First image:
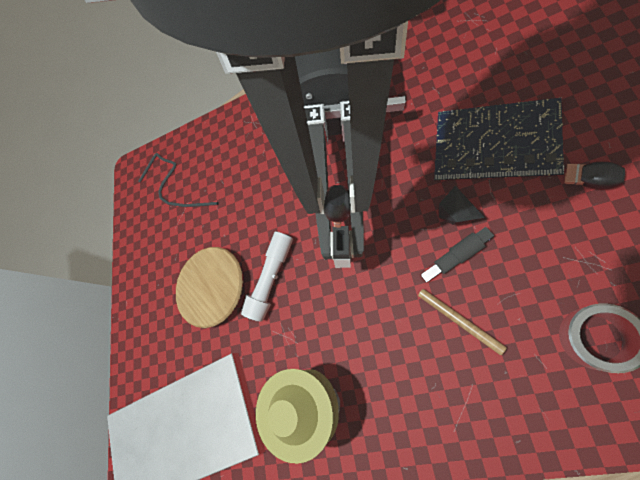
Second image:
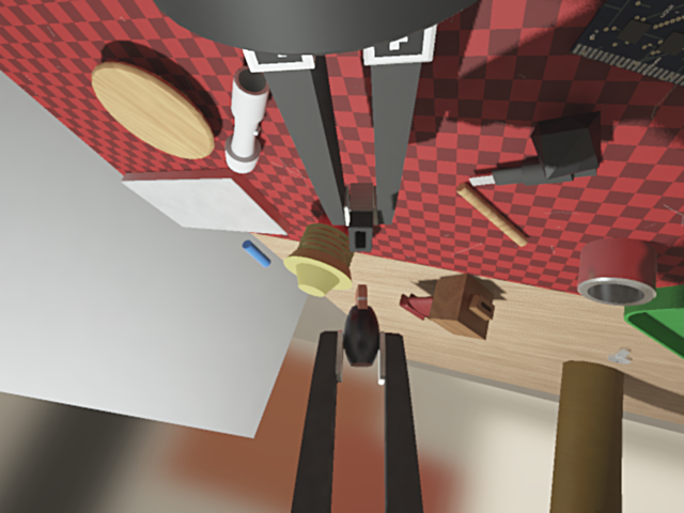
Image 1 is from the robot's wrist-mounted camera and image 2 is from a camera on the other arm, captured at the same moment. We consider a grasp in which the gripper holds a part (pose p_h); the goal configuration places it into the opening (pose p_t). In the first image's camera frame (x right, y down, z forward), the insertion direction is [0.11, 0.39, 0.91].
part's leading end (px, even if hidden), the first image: [338, 216]
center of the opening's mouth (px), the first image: [340, 239]
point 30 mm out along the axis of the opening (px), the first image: [337, 220]
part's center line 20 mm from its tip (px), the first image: [337, 204]
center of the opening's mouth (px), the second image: [360, 240]
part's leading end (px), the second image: [360, 289]
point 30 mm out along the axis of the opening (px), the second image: [359, 296]
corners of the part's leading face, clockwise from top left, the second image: [358, 284], [367, 284], [363, 294], [354, 294]
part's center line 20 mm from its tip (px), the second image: [361, 334]
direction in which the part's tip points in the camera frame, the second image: [0.01, -0.91, 0.41]
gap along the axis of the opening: 28.2 mm
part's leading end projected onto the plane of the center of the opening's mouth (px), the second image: [362, 236]
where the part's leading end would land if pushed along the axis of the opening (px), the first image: [341, 235]

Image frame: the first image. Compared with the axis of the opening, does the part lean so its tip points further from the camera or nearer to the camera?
further

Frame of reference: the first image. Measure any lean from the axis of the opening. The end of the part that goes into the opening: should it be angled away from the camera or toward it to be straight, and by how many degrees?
Toward the camera, 7°

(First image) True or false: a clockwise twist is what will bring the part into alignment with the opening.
False

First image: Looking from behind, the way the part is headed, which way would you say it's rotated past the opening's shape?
Clockwise.

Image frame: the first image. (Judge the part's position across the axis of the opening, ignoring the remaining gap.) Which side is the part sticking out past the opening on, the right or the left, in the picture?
right

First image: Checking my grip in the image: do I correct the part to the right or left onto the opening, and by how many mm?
Left, 1.1 mm

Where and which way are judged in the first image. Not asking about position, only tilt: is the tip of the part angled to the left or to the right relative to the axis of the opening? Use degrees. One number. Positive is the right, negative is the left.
-1

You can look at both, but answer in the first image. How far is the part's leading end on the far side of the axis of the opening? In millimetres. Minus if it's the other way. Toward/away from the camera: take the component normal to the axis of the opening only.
3.3

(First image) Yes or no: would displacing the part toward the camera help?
Yes

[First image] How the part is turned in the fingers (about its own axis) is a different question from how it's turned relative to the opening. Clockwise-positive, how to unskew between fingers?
-7°

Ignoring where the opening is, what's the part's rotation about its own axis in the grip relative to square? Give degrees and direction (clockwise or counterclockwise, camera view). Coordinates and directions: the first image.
7° clockwise

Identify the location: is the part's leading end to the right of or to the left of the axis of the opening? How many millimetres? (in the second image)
0.6 mm right

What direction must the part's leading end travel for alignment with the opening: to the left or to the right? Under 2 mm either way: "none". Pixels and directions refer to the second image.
none
